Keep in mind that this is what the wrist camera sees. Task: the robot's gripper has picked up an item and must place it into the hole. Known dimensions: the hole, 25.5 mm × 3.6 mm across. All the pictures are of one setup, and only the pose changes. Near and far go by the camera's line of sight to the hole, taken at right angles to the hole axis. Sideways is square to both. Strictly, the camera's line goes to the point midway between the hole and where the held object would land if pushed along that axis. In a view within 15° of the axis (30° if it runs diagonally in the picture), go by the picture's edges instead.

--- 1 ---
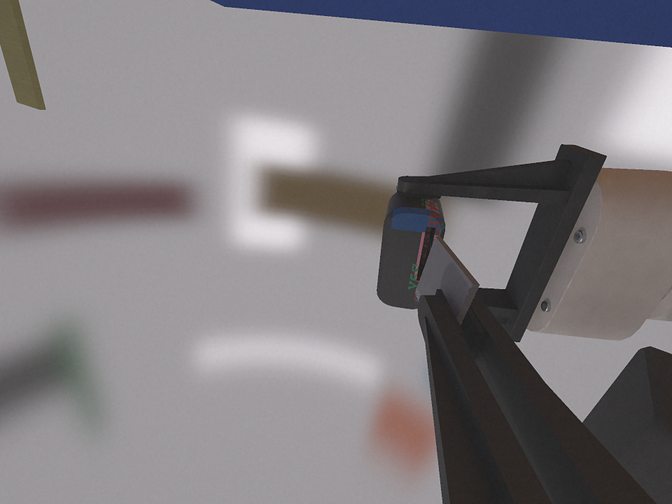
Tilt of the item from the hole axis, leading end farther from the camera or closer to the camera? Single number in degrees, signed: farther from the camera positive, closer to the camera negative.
3
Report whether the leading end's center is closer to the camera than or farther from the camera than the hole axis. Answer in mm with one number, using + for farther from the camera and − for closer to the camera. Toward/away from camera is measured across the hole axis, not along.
-2.3
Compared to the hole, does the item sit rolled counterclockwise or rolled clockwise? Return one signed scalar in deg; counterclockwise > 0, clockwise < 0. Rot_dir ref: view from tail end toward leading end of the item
-9
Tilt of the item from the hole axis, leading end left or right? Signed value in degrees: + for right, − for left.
-13
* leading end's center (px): (427, 266)

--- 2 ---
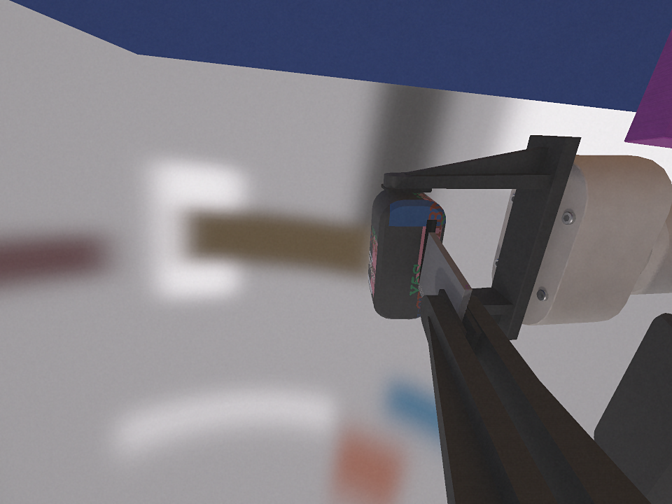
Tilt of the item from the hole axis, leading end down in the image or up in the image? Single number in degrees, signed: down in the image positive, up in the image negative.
-7
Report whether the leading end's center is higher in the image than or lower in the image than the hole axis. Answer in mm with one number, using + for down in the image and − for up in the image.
2.6
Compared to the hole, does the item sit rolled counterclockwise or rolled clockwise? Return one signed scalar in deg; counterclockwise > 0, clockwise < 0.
0
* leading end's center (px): (425, 261)

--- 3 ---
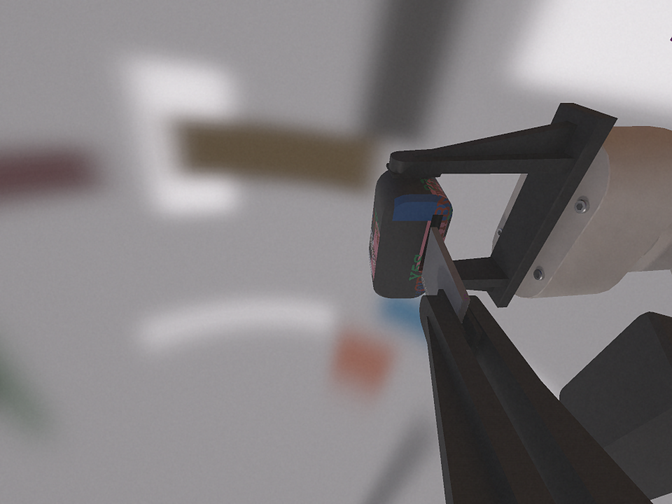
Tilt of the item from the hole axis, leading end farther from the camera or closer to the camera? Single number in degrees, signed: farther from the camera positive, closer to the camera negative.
0
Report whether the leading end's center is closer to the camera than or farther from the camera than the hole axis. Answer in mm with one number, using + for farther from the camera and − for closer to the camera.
1.7
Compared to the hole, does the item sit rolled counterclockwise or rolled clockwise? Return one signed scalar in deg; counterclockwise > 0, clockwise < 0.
4
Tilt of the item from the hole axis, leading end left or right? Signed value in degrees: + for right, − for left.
0
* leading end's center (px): (428, 254)
